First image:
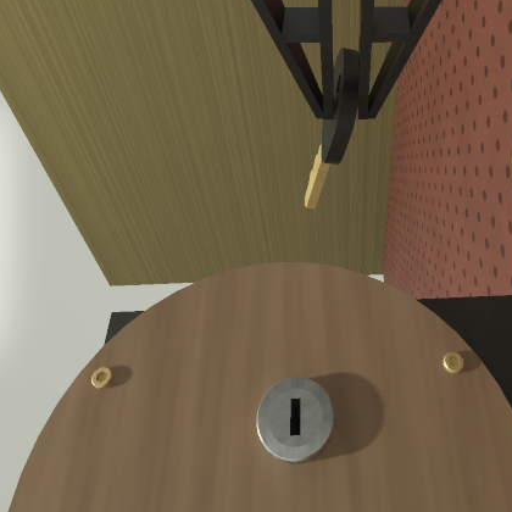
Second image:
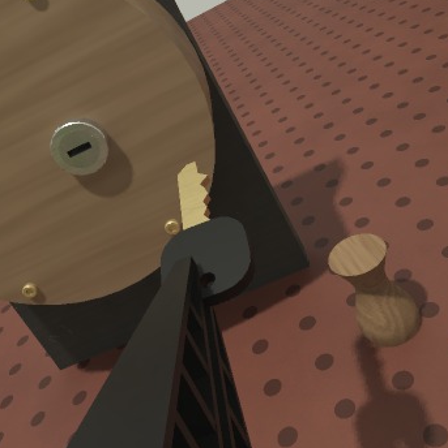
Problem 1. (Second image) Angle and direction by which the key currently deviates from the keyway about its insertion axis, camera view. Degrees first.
3° clockwise
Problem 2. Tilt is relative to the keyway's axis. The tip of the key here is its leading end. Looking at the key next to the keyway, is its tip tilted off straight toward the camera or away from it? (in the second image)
Its tip is tilted off toward the camera.
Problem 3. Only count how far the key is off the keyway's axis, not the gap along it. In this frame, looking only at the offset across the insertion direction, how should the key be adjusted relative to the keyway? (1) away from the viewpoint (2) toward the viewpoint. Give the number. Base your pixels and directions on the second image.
1
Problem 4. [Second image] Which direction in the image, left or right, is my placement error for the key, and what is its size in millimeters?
Right, 36.3 mm
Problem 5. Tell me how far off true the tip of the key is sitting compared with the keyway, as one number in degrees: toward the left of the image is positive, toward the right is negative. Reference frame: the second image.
8°
